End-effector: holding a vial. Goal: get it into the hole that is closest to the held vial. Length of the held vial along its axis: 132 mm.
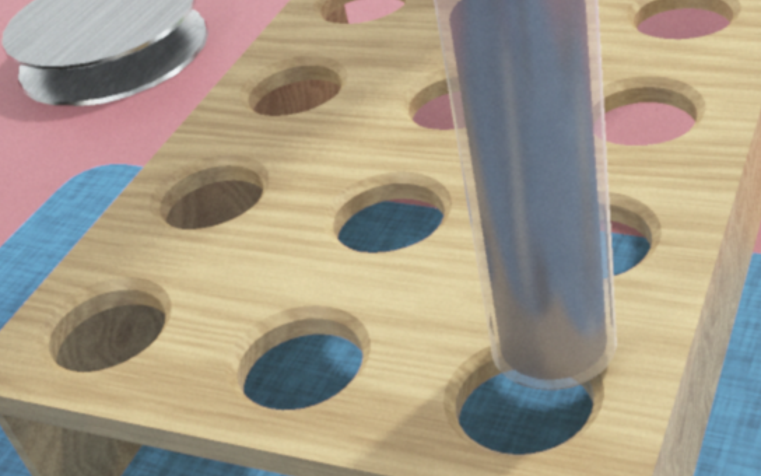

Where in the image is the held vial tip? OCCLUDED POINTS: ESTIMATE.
(553, 347)
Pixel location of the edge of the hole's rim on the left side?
(453, 402)
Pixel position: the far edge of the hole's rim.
(517, 345)
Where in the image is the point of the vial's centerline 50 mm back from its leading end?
(530, 134)
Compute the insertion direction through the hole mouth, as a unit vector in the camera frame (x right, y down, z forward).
[0.15, 0.71, 0.68]
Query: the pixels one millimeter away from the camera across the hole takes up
3.8
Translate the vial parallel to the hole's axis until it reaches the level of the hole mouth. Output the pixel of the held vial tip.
(554, 356)
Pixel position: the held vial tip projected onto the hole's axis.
(521, 385)
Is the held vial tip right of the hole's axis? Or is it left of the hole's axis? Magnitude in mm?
right, 7.1 mm
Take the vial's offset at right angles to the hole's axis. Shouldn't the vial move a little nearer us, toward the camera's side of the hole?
Yes
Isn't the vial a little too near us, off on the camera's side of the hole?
No
